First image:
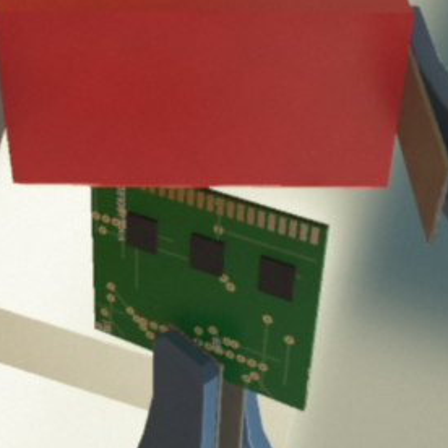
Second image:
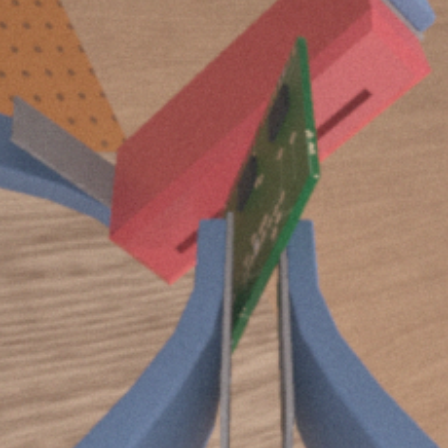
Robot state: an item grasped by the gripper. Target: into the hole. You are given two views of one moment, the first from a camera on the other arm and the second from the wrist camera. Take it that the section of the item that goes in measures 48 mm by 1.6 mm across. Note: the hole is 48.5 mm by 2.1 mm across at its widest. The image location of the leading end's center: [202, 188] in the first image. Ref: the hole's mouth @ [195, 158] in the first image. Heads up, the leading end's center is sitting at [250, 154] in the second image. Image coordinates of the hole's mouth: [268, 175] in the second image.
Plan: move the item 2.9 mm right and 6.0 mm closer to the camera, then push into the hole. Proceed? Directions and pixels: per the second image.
Not yet. That move goes the wrong way. Swing the item's back end 3° right, pivoting on its leading end. Roll it 25° clockwise, as seen from its back end. Shift the item 2.9 mm right and 6.0 mm farther from the camera. Then guide it straight in.
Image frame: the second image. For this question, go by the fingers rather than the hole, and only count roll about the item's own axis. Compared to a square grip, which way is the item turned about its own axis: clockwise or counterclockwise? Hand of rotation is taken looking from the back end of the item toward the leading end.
Clockwise
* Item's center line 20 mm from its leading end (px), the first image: [199, 272]
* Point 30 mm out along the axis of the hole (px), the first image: [194, 275]
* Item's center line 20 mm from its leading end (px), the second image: [249, 214]
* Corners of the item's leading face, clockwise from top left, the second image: [296, 37], [305, 40], [209, 255], [202, 253]
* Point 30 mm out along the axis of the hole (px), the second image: [280, 273]
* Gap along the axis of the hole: 1.8 mm
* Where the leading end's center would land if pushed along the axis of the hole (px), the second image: [249, 149]
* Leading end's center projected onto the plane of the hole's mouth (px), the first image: [202, 180]
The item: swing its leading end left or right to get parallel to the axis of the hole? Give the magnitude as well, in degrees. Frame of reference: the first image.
1° left
